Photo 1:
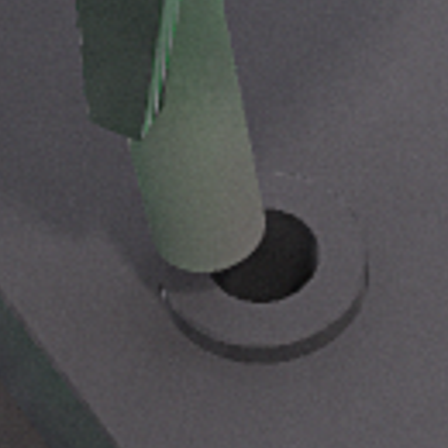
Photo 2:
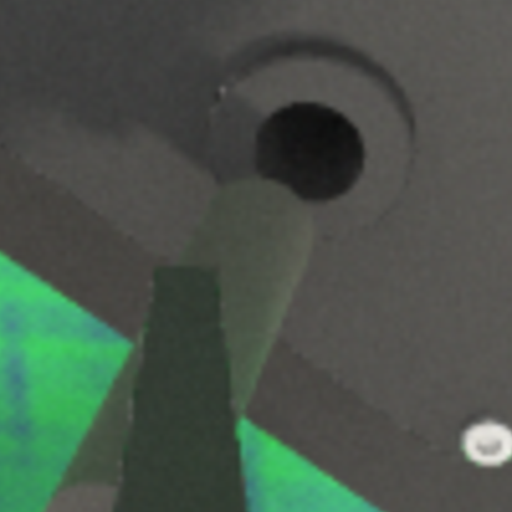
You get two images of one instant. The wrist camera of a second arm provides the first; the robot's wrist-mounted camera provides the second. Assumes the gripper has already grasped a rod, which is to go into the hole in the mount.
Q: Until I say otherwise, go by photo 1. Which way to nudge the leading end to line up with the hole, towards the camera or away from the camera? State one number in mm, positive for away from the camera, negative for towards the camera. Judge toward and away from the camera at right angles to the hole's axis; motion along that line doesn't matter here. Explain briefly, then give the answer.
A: Photo 1: leading end at (208, 226), hole at (262, 255)
Photo 2: leading end at (259, 228), hole at (308, 153)
Let g be the gap along the axis, d the offset away from photo 1's camera, and s the offset to the right in photo 1
s ≈ -4.5 mm
In photo 1 it looks 3.0 mm out along the axis: 0.56 g + 0.83 d + 0.01 s = 3.0
In photo 2 it looks 7.4 mm out along the axis: 0.5 g - 0.69 d - 0.53 s = 7.4
Solving: g = 7.8 mm, d = -1.6 mm
=> +1.6

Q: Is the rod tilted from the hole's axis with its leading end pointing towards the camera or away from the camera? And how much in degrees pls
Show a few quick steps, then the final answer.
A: Leading end at (208, 226)
20 mm back along its center line: (174, 76)
If it were straight, that would be at (189, 88)
The difference has a component of 13.9 px away from the camera
At about 9.74 px/mm, that's 13.9 / 9.74 = 1.4 mm
Its back end leans asin(1.4 / 20) = 4° that way, so its leading end points towards the camera
=> Towards, 4 degrees

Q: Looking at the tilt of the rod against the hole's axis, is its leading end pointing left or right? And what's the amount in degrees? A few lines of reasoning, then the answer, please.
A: Leading end at (208, 226)
20 mm back along its center line: (174, 76)
If it were straight, that would be at (189, 88)
The difference has a component of 13.3 px left
At about 12.26 px/mm, that's 13.3 / 12.26 = 1.1 mm
Its back end leans asin(1.1 / 20) = 3° that way, so its leading end points right
=> Right, 3 degrees

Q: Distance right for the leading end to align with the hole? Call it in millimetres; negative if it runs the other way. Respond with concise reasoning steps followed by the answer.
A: Leading end at (208, 226), hole at (262, 255)
Gap along the axis ≈ 7.9 mm
Pushed straight in, it lands at (214, 275)
Its miss has a component of 49.8 px left
Scale that way ≈ 11.06 px/mm
Offset = 49.8 / 11.06 = 4.5 mm
=> +4.5
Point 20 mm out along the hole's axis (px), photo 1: (248, 124)
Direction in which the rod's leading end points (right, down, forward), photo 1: [0.08, 0.58, 0.81]
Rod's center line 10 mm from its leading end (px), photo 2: (232, 284)
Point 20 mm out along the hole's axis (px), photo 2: (277, 271)
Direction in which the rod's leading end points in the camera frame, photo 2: [0.25, -0.58, 0.77]
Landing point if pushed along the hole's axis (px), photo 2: (272, 183)
